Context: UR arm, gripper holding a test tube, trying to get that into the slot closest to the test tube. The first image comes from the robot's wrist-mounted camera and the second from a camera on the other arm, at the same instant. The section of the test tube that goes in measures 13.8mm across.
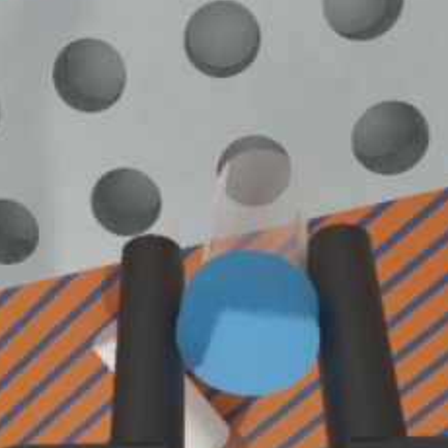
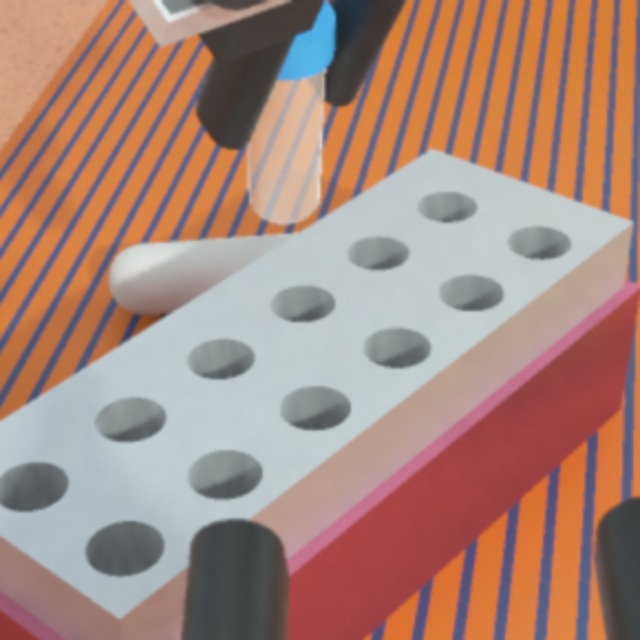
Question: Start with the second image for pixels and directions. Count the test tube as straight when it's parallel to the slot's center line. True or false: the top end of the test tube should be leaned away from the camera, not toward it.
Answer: True
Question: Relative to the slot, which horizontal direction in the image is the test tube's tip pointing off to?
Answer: Left
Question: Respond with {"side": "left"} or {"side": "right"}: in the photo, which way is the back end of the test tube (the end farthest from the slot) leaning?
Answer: {"side": "right"}
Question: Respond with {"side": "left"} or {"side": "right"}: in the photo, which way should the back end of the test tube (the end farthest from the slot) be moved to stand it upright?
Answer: {"side": "left"}
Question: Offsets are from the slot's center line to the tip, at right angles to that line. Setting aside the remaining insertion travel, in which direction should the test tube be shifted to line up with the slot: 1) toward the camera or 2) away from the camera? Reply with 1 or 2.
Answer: 1
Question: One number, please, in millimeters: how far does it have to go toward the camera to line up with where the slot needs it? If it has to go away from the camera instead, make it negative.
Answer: +7.2 mm
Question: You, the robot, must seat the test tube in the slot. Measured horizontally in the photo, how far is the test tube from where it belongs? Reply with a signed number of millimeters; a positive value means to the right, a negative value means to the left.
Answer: -5.1 mm
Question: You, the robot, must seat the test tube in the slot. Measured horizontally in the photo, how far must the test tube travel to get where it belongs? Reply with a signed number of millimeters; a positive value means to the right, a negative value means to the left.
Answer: +5.1 mm
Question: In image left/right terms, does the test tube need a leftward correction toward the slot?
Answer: No
